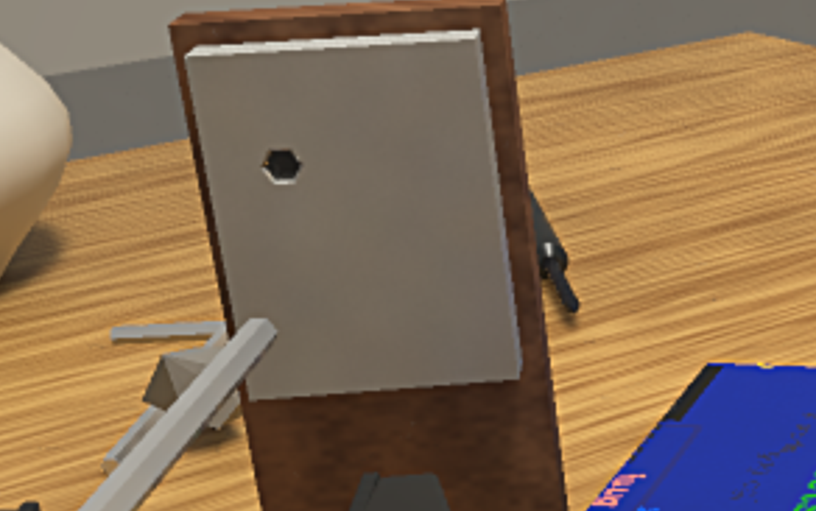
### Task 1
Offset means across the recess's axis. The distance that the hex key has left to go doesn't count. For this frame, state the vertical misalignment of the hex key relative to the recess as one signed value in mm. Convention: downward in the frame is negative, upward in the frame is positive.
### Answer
-11.7 mm

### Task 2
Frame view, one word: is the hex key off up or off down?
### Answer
down

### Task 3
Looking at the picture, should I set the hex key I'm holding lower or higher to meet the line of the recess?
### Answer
higher

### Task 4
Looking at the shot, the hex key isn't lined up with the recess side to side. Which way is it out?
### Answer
Right

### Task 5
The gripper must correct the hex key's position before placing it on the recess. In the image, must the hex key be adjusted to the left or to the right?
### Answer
To the left

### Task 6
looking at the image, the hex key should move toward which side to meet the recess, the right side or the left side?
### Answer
the left side

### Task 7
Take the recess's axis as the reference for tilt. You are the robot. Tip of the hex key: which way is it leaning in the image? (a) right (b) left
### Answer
a

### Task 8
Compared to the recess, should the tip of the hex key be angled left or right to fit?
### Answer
Left.

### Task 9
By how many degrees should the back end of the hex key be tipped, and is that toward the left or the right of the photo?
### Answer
2.4°, toward the right.

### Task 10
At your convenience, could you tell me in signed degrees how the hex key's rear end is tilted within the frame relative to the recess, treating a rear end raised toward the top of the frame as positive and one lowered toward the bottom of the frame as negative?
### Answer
+2.5°

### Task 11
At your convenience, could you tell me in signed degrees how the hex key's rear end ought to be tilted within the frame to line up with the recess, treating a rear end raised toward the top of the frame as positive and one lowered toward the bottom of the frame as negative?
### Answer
-2.5°
